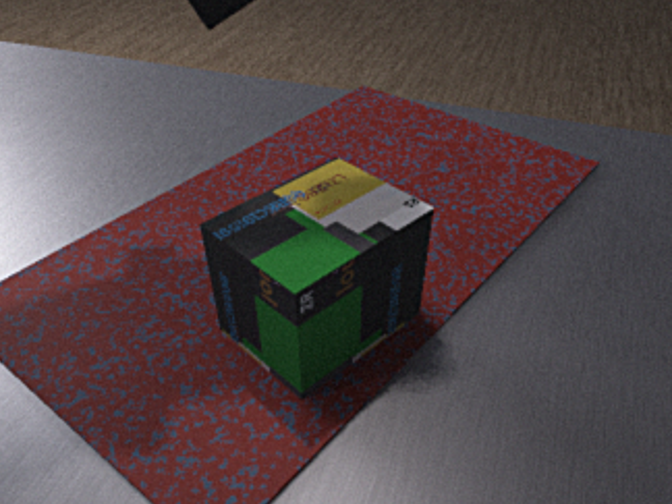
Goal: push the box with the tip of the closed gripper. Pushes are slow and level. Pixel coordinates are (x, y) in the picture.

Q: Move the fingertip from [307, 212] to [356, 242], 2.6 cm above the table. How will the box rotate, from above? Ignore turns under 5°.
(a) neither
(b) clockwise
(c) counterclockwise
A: b
